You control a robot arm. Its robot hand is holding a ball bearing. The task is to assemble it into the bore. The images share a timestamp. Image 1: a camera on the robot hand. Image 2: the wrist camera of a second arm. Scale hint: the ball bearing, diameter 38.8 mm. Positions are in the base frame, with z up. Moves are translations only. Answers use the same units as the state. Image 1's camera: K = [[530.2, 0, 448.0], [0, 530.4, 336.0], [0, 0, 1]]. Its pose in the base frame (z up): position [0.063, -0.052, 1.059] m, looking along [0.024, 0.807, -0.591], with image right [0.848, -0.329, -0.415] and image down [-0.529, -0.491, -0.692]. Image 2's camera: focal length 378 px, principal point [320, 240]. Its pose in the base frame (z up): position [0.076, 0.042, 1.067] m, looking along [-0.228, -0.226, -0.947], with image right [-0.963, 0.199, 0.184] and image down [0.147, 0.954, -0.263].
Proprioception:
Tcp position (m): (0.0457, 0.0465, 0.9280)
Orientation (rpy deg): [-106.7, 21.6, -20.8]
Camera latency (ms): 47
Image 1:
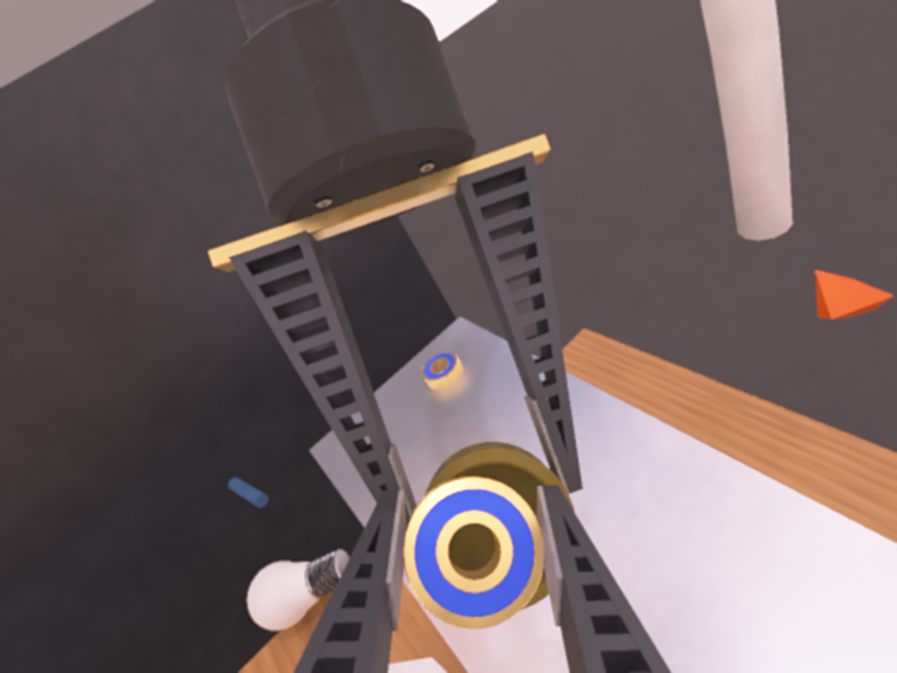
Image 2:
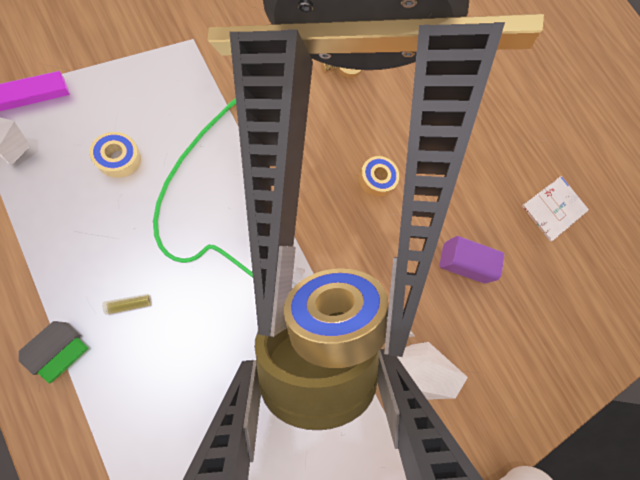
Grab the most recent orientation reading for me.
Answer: [-106.7, 21.6, -20.8]
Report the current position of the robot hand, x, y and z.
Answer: (0.0457, 0.0465, 0.9280)
